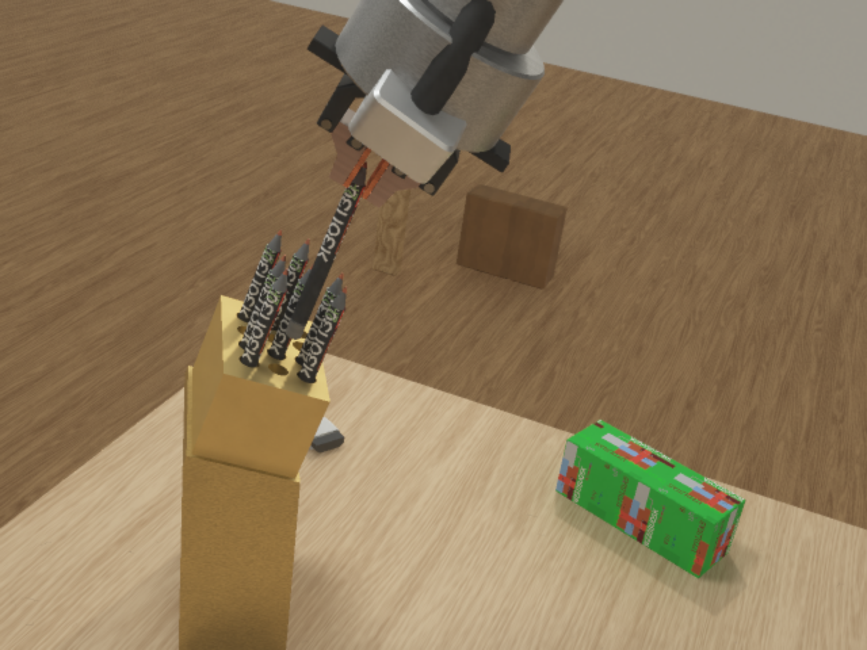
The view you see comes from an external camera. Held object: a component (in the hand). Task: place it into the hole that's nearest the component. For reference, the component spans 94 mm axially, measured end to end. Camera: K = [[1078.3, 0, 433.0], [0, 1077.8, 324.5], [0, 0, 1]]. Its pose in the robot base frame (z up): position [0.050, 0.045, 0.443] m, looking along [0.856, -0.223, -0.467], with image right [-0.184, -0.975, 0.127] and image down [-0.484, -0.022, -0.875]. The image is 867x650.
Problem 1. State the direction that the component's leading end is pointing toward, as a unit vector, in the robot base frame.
[0.00, 0.29, -0.96]

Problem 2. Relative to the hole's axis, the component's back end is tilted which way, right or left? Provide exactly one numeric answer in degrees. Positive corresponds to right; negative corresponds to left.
+0.1

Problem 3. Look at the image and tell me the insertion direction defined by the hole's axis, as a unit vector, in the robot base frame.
[0.00, 0.29, -0.96]

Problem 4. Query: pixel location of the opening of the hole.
(278, 369)

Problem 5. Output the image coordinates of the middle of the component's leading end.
(292, 336)

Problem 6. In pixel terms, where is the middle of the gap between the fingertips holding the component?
(357, 184)

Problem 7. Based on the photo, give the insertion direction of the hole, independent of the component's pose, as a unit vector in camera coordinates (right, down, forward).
[-0.40, 0.83, 0.38]

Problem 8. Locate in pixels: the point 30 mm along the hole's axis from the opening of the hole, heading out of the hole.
(300, 318)

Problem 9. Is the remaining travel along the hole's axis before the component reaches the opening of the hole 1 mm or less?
no

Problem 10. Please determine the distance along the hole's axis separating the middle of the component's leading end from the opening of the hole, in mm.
19.5 mm

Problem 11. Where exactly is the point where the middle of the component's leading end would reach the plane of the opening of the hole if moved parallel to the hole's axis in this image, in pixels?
(278, 369)
